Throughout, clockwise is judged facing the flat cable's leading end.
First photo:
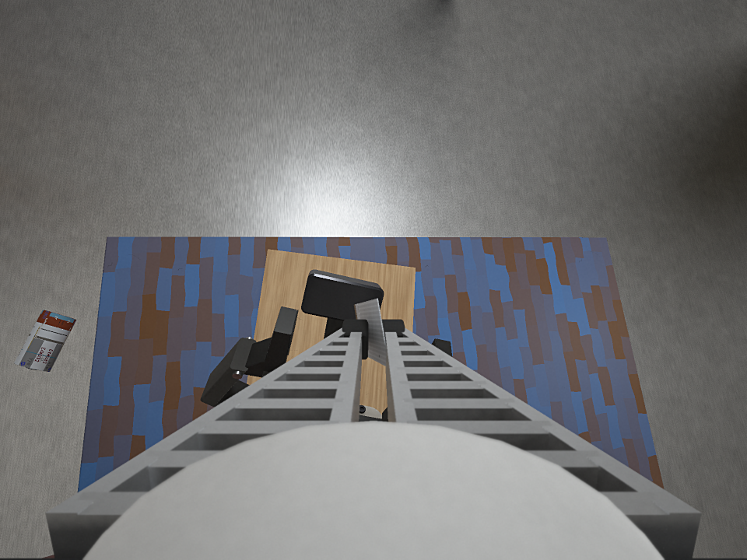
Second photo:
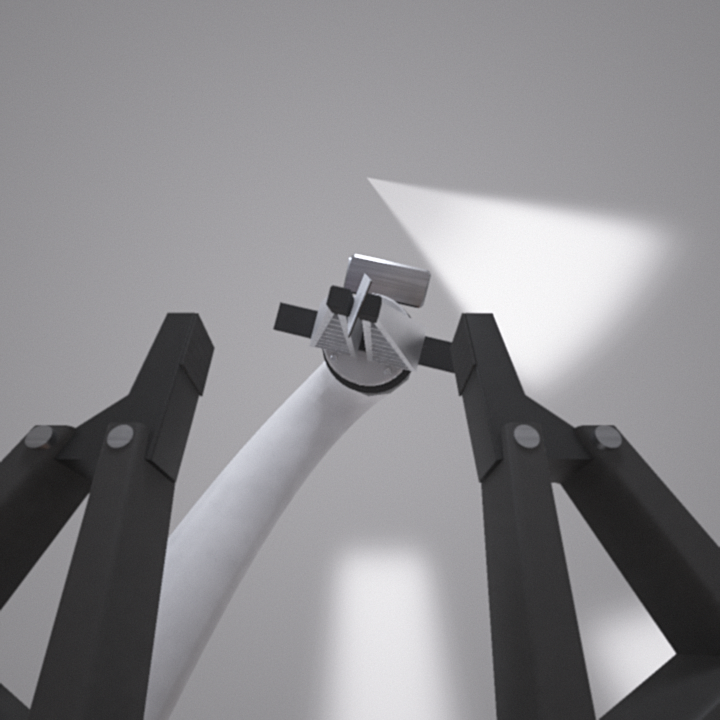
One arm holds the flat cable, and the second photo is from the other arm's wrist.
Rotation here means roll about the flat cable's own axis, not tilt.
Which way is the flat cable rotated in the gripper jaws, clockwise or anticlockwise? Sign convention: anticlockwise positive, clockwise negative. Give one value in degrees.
-10
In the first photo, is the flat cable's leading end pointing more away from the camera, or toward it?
Away
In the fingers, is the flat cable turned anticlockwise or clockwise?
Clockwise
